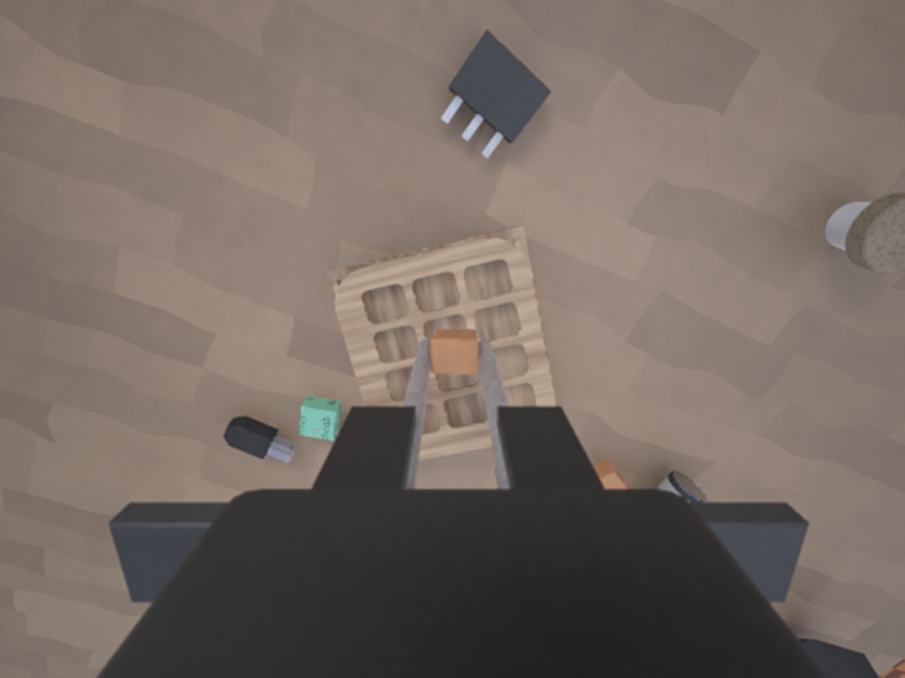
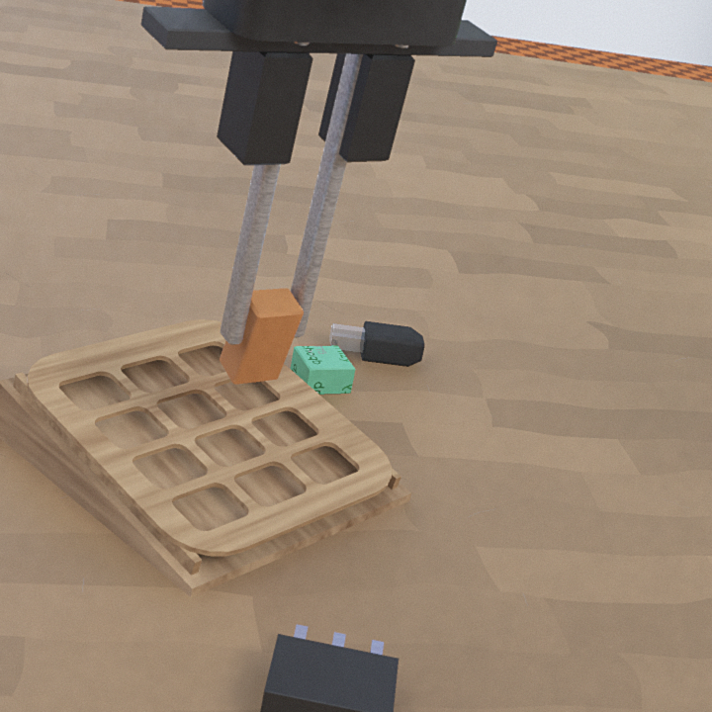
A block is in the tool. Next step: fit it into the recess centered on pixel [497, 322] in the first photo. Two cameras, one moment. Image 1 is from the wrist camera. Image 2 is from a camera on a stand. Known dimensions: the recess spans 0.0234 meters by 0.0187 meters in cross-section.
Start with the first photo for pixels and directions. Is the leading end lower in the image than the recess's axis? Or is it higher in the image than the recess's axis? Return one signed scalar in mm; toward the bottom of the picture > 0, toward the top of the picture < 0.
0.6

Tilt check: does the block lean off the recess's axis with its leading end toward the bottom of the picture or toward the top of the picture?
Down

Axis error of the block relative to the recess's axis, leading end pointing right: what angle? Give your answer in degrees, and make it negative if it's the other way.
-1

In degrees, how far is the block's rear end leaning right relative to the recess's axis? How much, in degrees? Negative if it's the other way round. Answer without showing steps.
1

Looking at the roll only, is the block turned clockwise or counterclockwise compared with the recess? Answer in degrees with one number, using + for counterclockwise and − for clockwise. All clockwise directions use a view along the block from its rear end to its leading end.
-14

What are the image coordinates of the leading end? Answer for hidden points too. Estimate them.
(455, 343)

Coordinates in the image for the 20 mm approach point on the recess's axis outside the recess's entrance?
(499, 332)

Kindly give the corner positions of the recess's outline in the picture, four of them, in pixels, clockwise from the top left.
(471, 310), (515, 300), (522, 334), (479, 344)

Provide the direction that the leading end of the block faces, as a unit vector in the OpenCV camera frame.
[0.02, -0.15, 0.99]

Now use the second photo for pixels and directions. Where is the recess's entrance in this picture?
(170, 465)

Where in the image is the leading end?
(248, 370)

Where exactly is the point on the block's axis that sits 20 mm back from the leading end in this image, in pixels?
(264, 327)

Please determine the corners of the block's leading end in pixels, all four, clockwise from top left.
(220, 361), (261, 357), (275, 379), (234, 384)

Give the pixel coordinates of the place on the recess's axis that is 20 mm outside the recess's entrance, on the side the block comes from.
(182, 421)

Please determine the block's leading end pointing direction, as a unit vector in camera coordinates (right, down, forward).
[-0.32, 0.73, 0.61]

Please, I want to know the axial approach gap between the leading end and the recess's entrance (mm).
39.2

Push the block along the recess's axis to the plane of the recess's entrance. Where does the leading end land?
(221, 457)

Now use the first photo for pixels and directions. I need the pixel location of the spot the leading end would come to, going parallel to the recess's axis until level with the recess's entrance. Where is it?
(458, 323)
